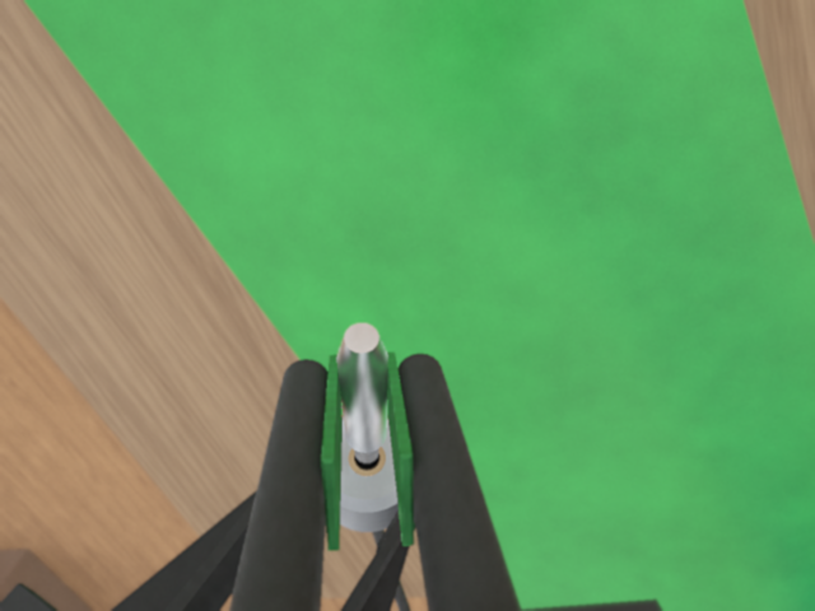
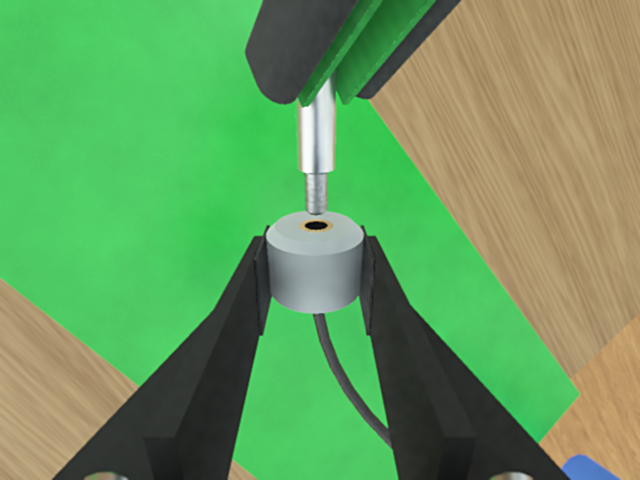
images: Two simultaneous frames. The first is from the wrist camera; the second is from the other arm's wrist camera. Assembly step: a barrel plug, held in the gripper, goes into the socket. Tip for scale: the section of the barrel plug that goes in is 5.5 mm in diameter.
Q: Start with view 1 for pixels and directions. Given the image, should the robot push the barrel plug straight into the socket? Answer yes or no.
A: Yes. It's lined up and straight, so push it straight in.
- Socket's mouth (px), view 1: [367, 458]
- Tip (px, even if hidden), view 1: [366, 452]
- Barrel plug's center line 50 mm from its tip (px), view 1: [361, 339]
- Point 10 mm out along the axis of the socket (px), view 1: [366, 441]
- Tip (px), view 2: [316, 212]
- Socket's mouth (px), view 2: [316, 225]
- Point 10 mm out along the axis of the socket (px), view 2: [316, 186]
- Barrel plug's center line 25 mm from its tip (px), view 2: [315, 103]
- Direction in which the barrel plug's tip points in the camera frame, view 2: [0.00, 0.90, 0.44]
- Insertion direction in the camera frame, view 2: [0.00, 0.90, 0.44]
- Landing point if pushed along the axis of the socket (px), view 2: [316, 225]
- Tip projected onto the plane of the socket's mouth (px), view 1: [367, 458]
